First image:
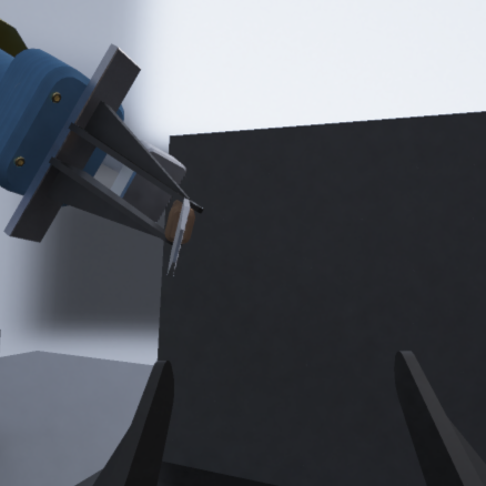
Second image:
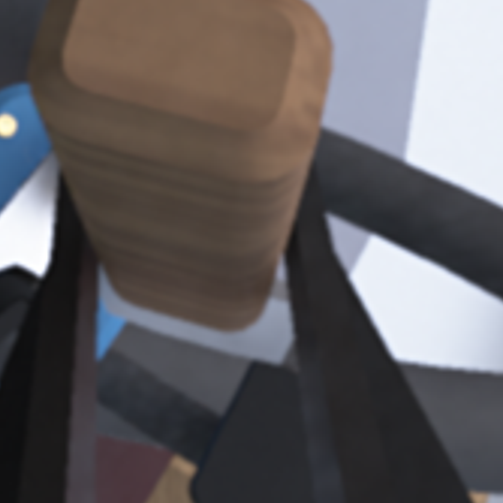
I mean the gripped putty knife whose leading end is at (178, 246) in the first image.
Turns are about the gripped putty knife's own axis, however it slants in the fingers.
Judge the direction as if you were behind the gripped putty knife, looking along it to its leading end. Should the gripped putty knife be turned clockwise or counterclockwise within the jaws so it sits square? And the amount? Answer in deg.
Counterclockwise, 17.4 degrees
